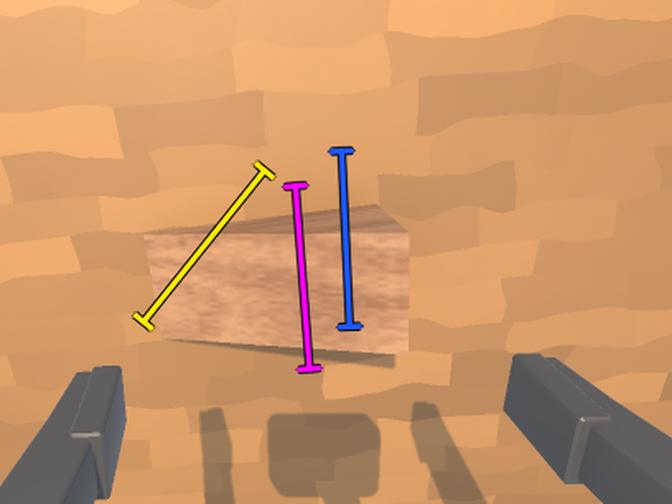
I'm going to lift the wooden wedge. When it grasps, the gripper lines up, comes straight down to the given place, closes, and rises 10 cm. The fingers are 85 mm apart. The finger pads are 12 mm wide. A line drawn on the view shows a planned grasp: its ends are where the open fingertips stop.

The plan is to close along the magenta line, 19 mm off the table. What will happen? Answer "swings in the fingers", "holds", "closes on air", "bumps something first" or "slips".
holds
